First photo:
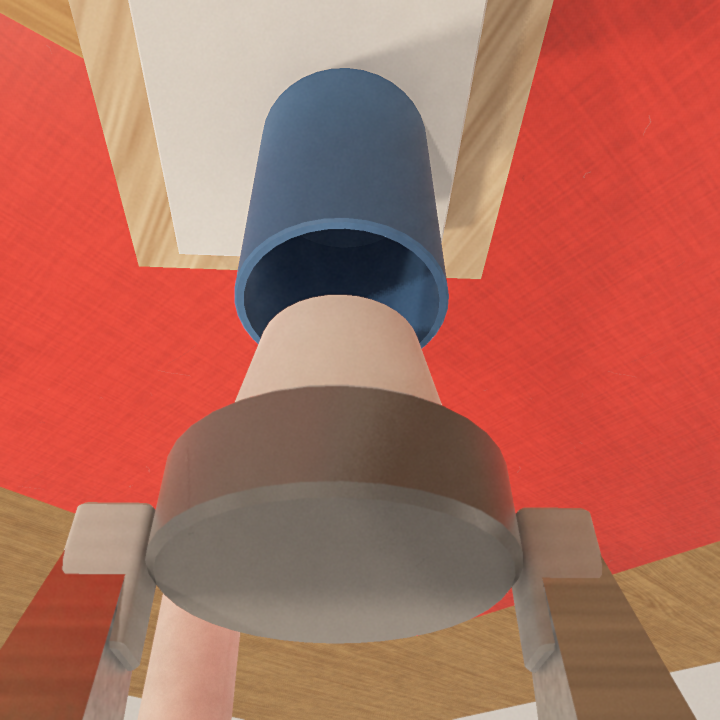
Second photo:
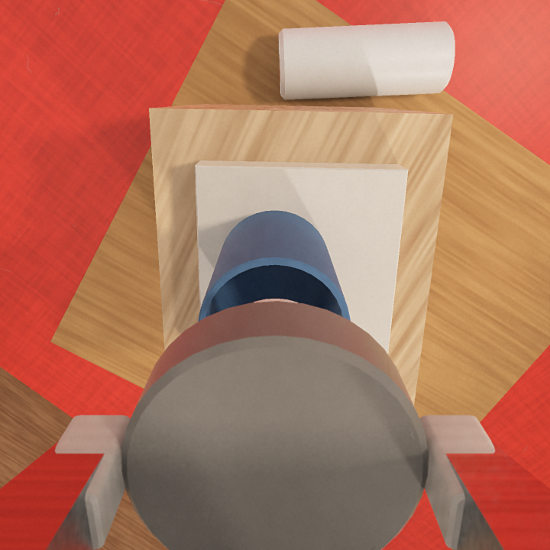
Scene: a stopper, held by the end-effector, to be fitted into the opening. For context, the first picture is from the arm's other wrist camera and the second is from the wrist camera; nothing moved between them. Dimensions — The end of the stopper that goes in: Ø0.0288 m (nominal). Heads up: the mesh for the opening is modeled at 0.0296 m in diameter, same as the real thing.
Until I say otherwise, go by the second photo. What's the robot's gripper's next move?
It's lined up and straight, so slide it straight in.
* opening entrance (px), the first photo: [341, 307]
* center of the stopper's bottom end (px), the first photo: [339, 352]
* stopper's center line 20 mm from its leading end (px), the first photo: [337, 474]
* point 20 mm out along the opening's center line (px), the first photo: [339, 413]
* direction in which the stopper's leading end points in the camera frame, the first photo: [-0.01, -0.75, 0.66]
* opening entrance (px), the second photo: [274, 330]
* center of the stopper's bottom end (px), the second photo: [275, 351]
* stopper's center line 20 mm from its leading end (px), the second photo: [275, 414]
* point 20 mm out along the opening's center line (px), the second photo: [274, 382]
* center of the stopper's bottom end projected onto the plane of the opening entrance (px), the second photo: [275, 330]
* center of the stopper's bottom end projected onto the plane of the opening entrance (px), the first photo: [340, 307]
